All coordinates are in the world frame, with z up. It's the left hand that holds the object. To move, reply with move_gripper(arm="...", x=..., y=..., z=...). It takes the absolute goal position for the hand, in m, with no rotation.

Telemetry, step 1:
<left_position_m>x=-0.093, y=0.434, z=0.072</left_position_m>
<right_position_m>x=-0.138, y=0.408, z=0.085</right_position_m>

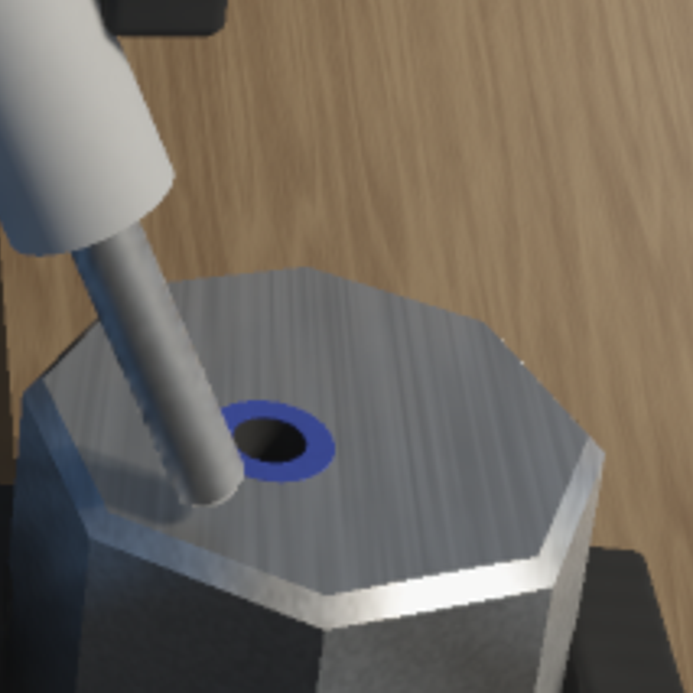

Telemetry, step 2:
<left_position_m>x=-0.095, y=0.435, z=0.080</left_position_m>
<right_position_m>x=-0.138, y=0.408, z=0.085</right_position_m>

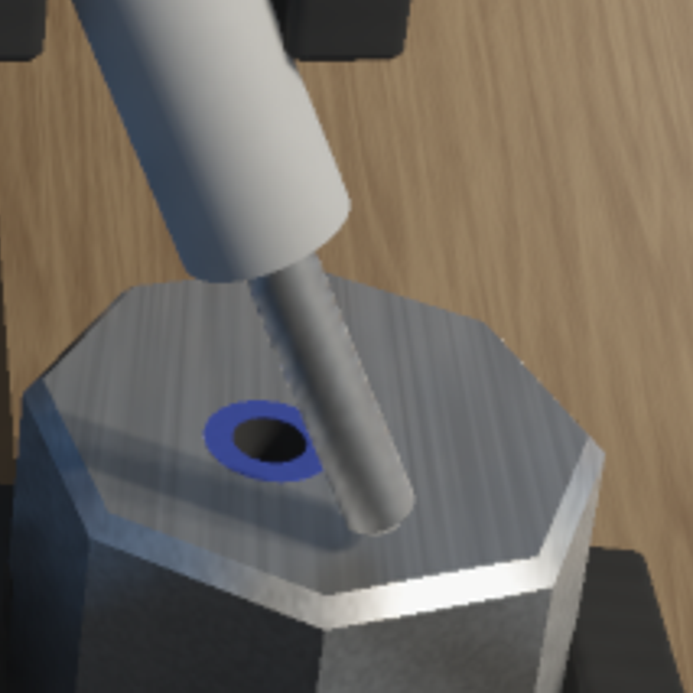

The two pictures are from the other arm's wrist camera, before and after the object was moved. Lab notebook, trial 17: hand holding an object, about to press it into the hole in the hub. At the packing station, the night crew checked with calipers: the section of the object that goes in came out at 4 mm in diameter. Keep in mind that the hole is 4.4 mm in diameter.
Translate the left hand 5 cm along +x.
move_gripper(arm="left", x=-0.045, y=0.435, z=0.080)
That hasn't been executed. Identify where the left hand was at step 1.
x=-0.093, y=0.434, z=0.072
